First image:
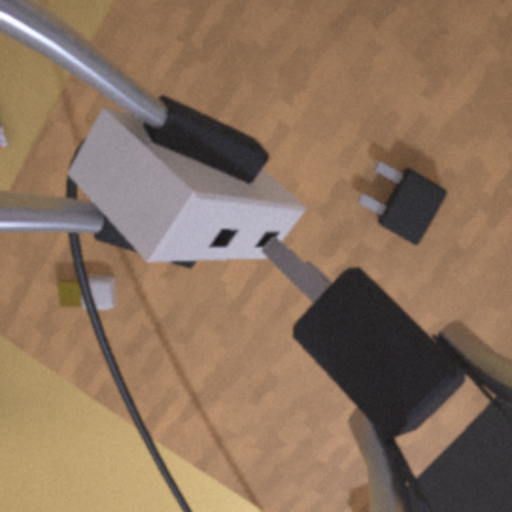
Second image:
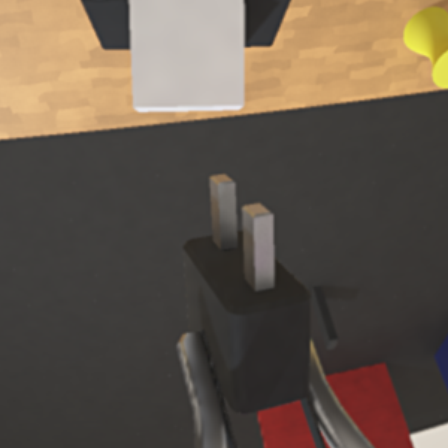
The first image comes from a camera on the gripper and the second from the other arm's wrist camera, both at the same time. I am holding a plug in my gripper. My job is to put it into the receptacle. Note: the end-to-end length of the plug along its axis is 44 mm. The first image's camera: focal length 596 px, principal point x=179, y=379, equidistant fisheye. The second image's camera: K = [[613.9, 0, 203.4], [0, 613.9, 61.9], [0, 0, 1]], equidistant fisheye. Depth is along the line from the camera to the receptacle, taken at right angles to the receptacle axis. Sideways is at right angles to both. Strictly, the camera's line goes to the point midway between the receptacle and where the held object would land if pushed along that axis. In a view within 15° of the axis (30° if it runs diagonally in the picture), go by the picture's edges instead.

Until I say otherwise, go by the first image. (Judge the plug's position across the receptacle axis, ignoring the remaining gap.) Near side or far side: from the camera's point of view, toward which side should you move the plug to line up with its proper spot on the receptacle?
Far side
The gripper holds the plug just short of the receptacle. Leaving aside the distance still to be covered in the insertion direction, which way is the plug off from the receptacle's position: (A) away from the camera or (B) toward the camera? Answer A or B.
B
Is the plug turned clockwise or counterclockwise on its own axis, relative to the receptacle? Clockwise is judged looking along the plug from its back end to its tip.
clockwise
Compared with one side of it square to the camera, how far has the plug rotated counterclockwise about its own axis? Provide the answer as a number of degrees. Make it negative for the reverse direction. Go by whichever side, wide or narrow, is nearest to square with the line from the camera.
4
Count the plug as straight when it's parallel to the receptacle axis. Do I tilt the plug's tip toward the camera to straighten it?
Yes.
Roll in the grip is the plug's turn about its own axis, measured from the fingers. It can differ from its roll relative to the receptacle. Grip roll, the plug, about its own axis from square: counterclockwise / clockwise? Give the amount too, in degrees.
1° counterclockwise
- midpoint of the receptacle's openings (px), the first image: x=247, y=238
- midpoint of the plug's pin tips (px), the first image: x=290, y=258
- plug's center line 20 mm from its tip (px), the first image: x=354, y=321
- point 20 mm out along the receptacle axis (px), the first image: x=297, y=290
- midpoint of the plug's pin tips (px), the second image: x=238, y=192
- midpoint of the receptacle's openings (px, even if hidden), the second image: x=179, y=78
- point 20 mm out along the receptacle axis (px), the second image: x=181, y=159
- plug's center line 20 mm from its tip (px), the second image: x=241, y=276
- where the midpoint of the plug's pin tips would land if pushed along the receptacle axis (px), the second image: x=238, y=95
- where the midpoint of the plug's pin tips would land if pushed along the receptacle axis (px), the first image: x=229, y=198
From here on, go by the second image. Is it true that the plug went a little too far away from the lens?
No
